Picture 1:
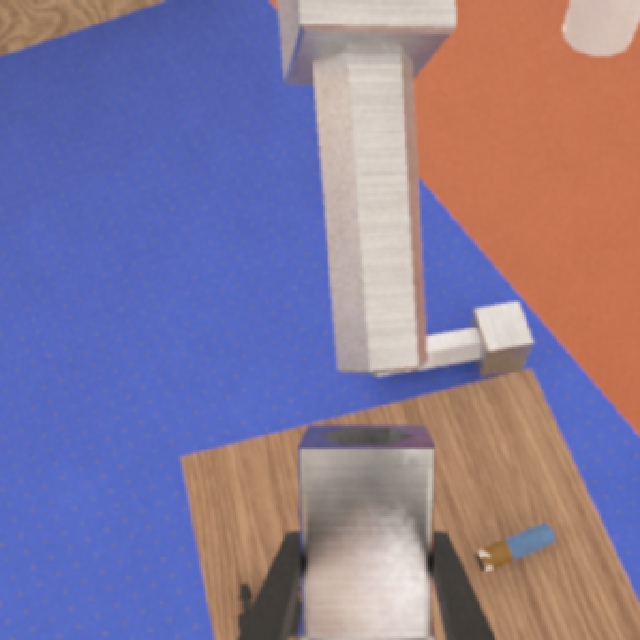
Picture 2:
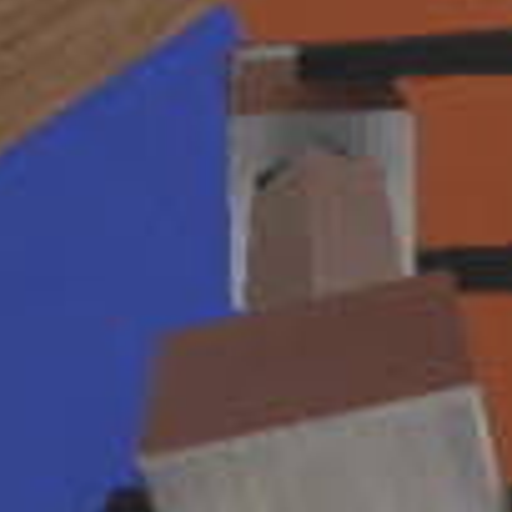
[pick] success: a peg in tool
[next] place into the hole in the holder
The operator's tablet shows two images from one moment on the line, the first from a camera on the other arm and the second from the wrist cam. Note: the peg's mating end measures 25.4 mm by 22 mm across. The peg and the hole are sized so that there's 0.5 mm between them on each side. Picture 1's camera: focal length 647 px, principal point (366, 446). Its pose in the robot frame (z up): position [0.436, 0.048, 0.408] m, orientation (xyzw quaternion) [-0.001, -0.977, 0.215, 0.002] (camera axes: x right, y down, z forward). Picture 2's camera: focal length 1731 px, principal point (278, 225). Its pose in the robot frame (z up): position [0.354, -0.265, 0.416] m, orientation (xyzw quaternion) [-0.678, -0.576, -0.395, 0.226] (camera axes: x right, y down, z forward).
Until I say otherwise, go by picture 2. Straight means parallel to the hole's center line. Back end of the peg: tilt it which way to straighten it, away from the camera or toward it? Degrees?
Toward the camera, 3.9°

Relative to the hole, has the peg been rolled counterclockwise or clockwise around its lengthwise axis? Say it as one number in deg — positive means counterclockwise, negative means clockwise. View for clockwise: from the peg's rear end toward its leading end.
13.0

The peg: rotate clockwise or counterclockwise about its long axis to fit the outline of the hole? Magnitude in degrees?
13.0 degrees clockwise

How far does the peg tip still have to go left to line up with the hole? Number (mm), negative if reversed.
0.6

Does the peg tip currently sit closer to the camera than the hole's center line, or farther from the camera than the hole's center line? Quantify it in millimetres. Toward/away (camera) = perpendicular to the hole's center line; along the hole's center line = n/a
4.5 mm closer

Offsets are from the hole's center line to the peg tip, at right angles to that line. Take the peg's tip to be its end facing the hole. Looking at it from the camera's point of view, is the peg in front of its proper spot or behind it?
front
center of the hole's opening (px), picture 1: (366, 435)
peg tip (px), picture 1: (383, 369)
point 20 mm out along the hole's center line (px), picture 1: (366, 363)
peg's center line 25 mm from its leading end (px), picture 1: (377, 274)
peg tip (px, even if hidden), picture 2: (326, 216)
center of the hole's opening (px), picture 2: (321, 213)
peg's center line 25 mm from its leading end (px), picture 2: (328, 273)
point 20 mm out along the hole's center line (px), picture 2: (326, 246)
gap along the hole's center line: 18.4 mm
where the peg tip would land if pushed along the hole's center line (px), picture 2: (321, 187)
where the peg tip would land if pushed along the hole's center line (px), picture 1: (383, 435)
